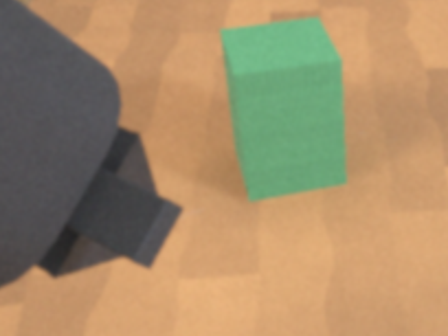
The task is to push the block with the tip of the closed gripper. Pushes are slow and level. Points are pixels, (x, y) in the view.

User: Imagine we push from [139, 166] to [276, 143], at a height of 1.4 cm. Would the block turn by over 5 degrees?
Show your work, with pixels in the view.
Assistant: In the view, it goes mostly right.
The center of mass is at [284, 108]. Projected to the push's height, it's at [287, 141].
The push's line passes through the center of mass.
Pushing right, through the center of mass, slides it with almost no turn.
Answer: No
